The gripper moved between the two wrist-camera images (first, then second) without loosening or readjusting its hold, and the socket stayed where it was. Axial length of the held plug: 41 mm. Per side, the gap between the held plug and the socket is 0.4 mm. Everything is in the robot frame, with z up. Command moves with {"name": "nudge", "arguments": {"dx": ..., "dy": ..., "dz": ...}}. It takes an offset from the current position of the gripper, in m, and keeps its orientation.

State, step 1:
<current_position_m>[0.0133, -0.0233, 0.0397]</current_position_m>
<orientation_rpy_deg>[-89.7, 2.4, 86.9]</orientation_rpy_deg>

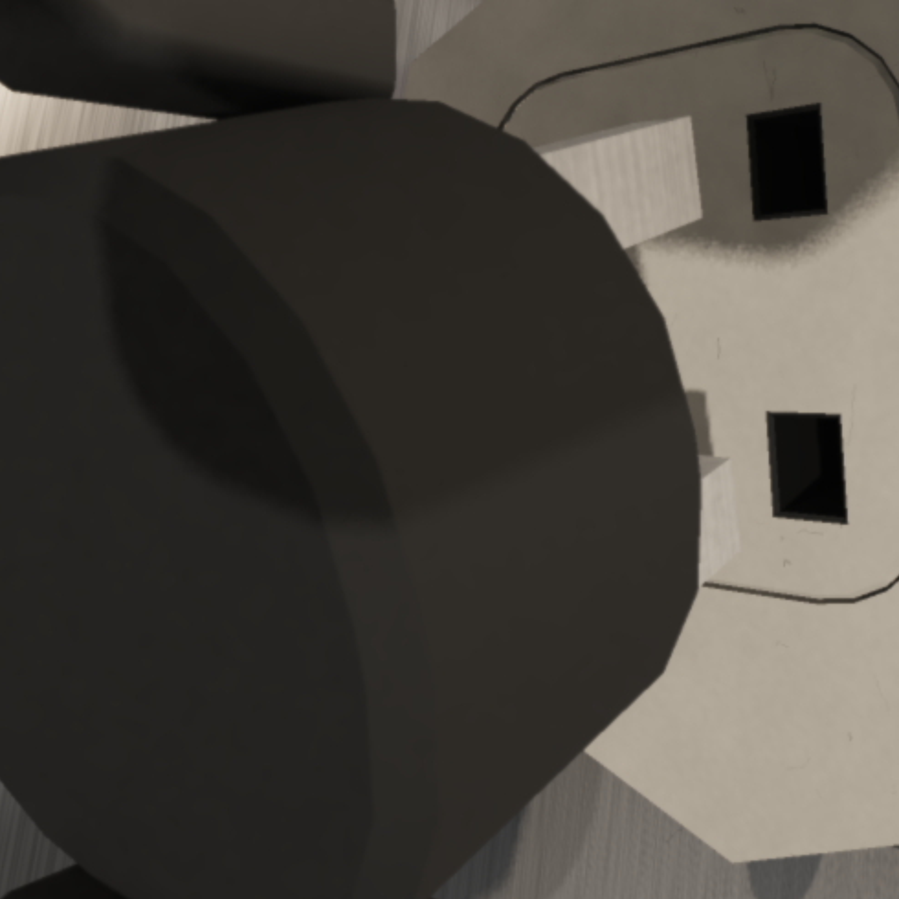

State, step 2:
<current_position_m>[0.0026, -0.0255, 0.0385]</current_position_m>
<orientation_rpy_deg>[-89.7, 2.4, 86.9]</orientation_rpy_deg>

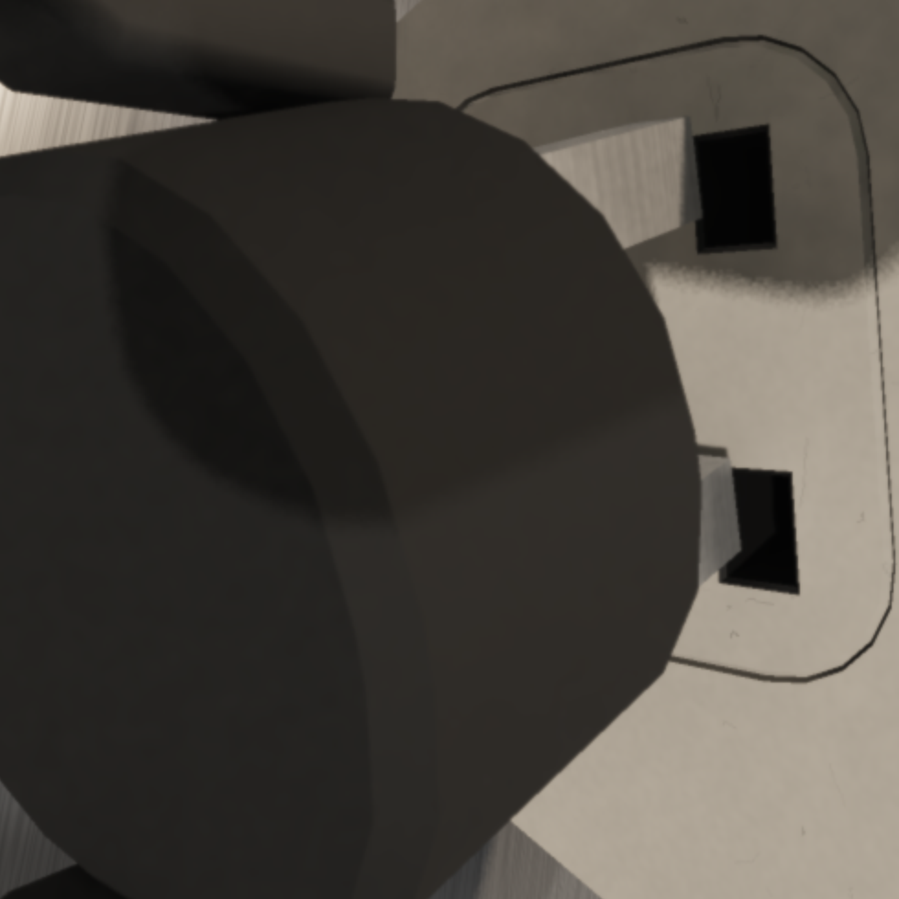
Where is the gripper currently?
[0.0026, -0.0255, 0.0385]
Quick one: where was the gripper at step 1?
[0.0133, -0.0233, 0.0397]
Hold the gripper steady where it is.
{"name": "nudge", "arguments": {"dx": 0.0000, "dy": 0.0000, "dz": 0.0000}}
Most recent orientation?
[-89.7, 2.4, 86.9]
